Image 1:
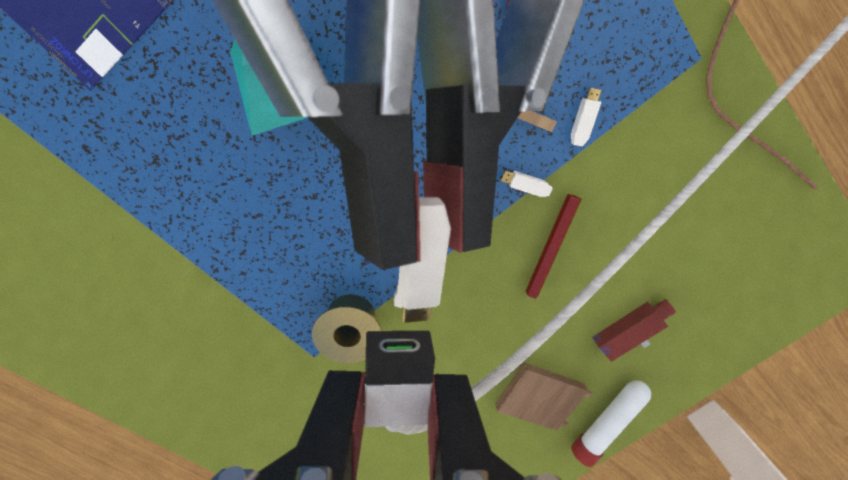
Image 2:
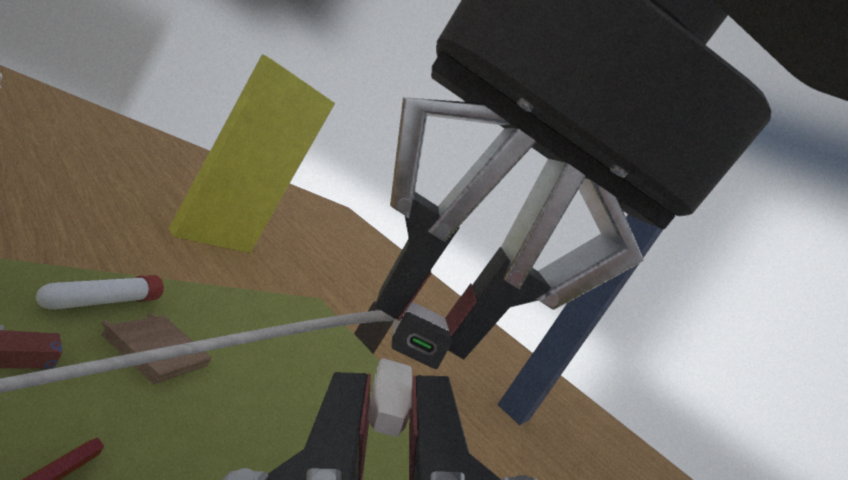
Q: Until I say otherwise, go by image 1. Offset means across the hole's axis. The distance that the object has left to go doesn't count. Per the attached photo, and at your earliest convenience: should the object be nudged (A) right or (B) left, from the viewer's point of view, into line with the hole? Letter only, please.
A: B

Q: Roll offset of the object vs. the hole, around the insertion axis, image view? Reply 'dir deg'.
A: ccw 10

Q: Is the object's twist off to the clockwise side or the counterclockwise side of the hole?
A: counterclockwise

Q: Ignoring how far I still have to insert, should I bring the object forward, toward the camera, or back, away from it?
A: I should bring it forward.

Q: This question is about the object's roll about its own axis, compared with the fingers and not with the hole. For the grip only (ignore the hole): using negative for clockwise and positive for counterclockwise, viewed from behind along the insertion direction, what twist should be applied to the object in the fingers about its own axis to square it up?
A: 14°
